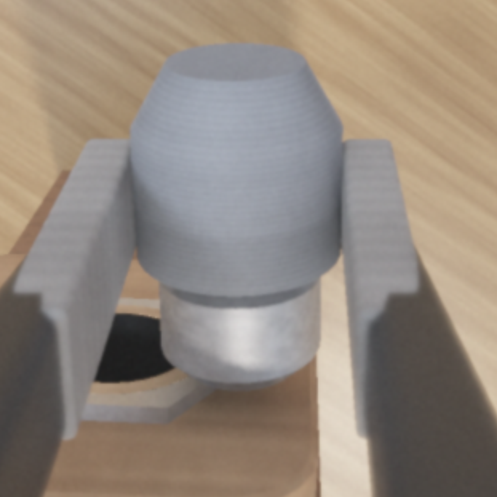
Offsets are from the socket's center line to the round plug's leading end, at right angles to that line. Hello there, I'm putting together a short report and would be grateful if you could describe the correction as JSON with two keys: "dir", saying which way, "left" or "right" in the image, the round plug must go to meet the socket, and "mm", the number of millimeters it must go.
{"dir": "left", "mm": 14.7}

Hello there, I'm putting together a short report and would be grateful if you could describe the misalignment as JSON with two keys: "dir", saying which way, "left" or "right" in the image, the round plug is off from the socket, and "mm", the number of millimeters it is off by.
{"dir": "right", "mm": 14.7}

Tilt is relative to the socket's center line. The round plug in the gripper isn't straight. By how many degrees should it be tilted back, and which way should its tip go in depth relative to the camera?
3°, tip toward the camera

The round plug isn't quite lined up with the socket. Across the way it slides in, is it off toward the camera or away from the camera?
toward

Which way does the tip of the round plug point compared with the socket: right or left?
Right

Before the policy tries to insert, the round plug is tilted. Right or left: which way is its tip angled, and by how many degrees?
Right, 4 degrees
